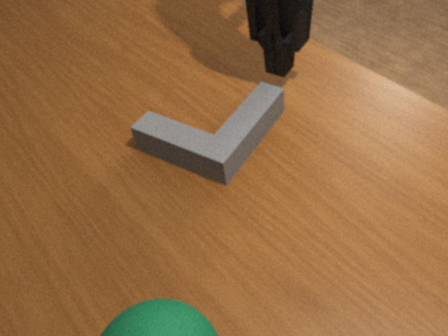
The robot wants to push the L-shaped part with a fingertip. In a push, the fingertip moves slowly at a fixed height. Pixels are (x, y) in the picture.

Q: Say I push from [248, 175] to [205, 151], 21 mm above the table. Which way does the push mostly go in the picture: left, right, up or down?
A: left

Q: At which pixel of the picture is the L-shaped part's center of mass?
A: [217, 134]

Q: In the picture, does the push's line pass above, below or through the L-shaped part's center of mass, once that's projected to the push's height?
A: Below it

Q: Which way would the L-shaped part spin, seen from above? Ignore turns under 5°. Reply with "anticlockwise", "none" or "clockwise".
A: clockwise
